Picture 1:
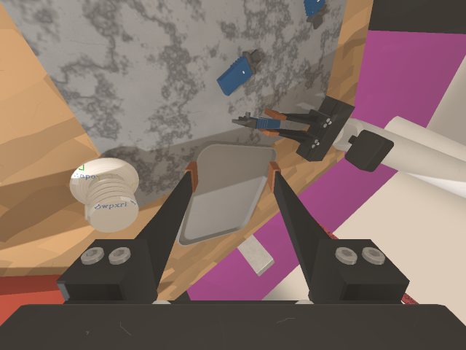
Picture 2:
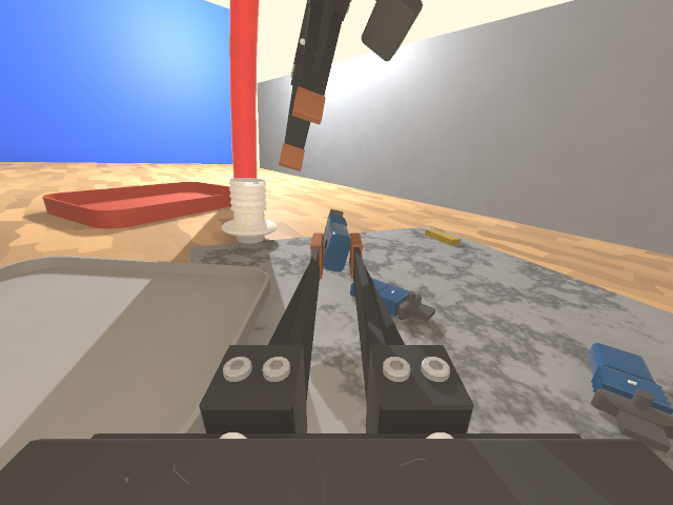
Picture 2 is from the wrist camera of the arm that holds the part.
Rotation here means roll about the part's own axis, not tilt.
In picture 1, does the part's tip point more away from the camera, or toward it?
toward
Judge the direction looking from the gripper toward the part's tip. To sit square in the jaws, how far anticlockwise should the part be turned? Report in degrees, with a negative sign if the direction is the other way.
15
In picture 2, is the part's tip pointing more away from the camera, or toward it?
away
